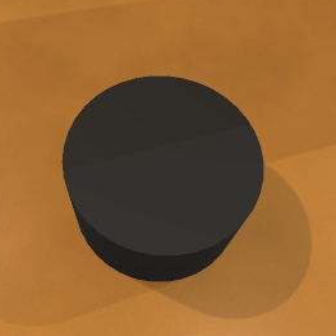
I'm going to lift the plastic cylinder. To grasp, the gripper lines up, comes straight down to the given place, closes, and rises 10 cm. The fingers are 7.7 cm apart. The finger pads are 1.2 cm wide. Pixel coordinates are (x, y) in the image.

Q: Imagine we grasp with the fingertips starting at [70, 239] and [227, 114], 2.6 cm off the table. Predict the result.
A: It's held firmly, and lifts cleanly.
